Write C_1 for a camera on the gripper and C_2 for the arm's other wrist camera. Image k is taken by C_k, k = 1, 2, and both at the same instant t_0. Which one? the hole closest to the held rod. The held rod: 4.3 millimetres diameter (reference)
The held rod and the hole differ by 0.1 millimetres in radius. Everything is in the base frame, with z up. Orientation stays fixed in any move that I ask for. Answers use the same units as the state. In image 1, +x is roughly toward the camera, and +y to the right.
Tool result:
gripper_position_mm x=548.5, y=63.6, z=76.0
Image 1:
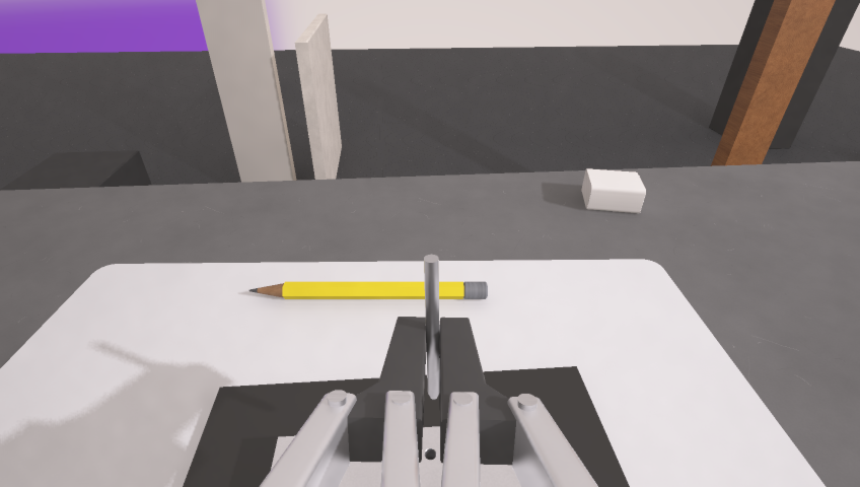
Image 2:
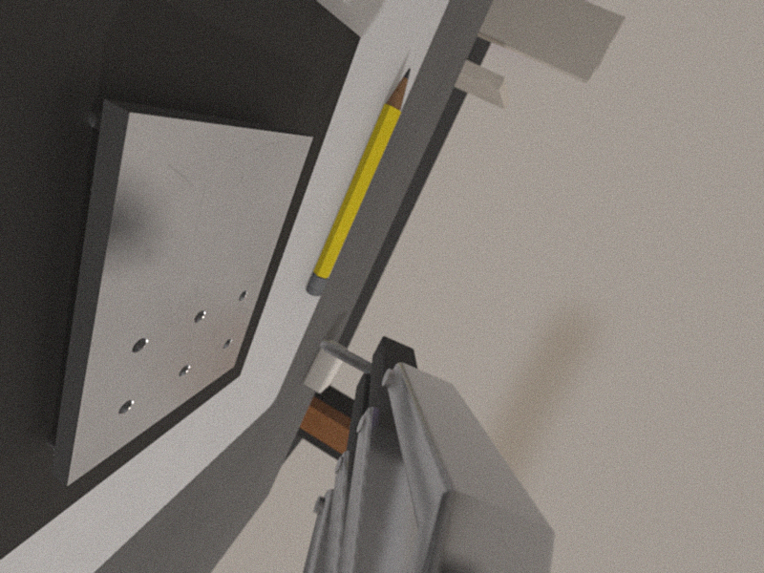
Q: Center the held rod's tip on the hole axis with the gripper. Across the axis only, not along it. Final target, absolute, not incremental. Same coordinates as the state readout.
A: x=549.4, y=62.5, z=76.0
